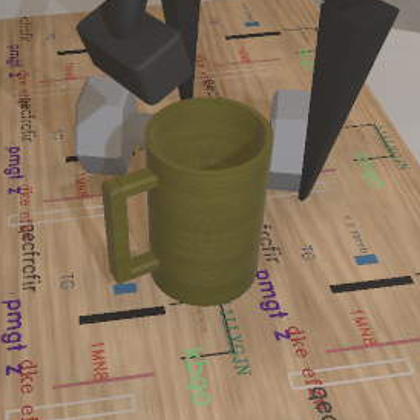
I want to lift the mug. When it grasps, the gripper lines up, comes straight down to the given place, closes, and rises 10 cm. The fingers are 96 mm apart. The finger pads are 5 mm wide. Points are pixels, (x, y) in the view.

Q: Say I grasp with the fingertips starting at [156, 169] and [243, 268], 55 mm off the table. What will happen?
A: It's held firmly, and lifts cleanly.
